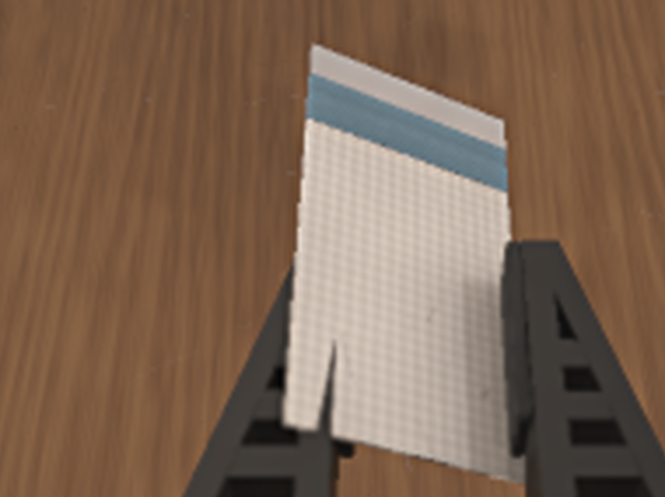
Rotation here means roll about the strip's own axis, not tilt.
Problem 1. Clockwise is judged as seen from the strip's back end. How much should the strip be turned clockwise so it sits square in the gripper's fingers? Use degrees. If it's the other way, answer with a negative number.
-28.1
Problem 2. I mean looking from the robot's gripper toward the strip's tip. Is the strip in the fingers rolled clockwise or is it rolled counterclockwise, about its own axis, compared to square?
Clockwise
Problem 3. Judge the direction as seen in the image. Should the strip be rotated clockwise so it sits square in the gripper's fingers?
No
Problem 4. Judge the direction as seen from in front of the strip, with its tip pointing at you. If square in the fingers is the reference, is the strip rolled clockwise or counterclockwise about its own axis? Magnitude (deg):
Counterclockwise, 28.1°
